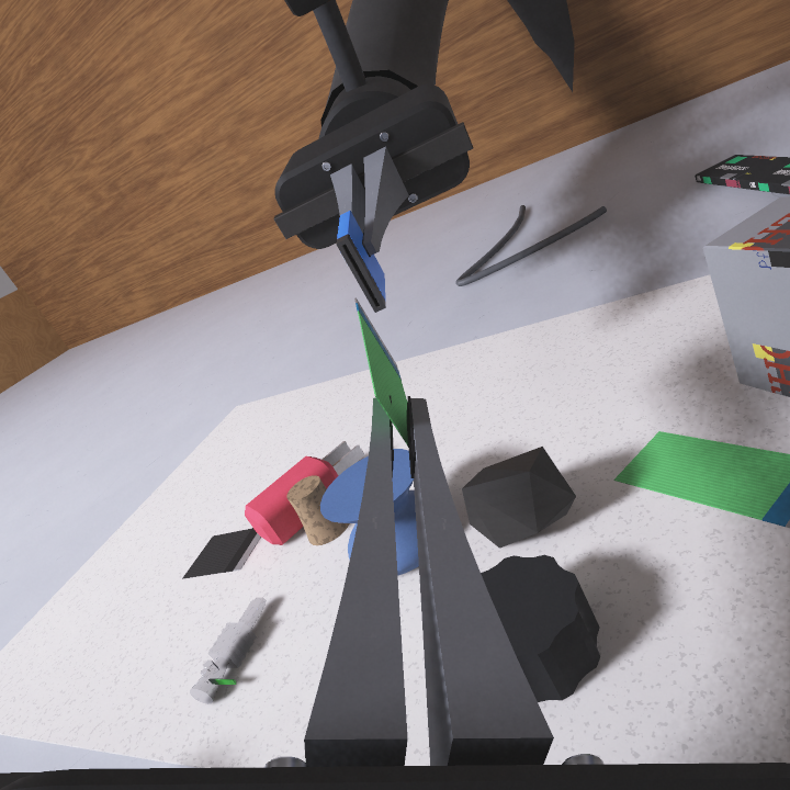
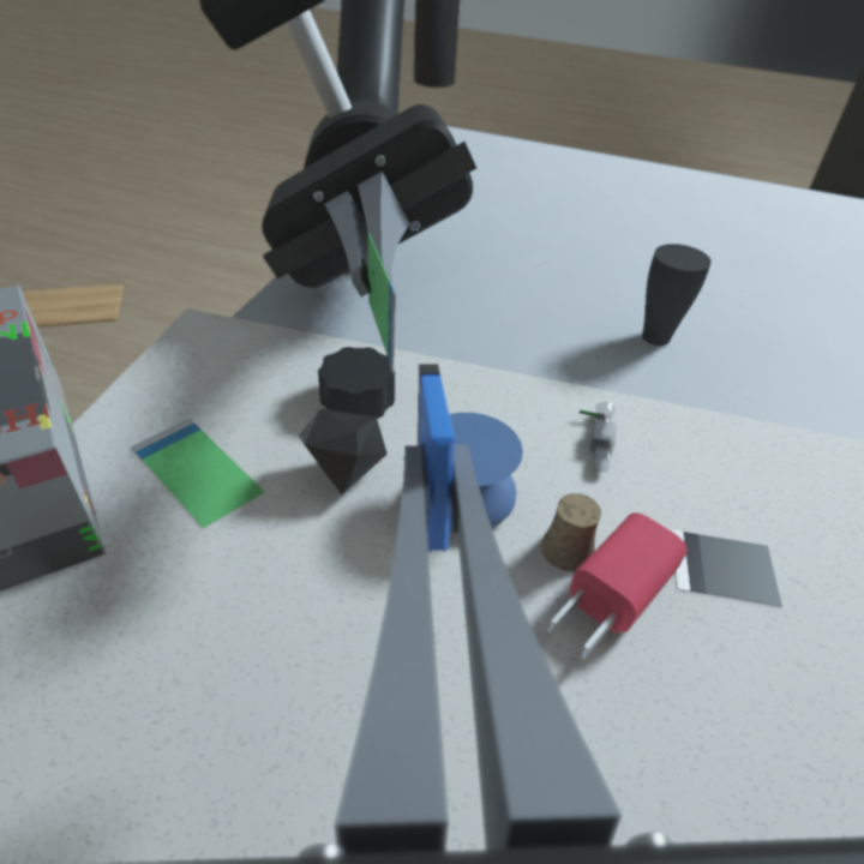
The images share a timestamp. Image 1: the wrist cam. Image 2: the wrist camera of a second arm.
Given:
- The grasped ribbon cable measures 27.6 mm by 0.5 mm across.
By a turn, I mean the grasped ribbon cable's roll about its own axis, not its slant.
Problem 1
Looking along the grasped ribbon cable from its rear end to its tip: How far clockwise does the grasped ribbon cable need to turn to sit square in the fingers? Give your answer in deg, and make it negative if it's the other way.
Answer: 30

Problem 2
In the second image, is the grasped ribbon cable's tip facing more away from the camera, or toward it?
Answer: toward

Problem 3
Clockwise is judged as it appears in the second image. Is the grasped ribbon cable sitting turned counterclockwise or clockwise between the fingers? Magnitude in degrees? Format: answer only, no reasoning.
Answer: clockwise, 30°

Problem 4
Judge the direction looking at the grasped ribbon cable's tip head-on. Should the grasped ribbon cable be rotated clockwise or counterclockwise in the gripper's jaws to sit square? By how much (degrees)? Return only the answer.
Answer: counterclockwise, 30°
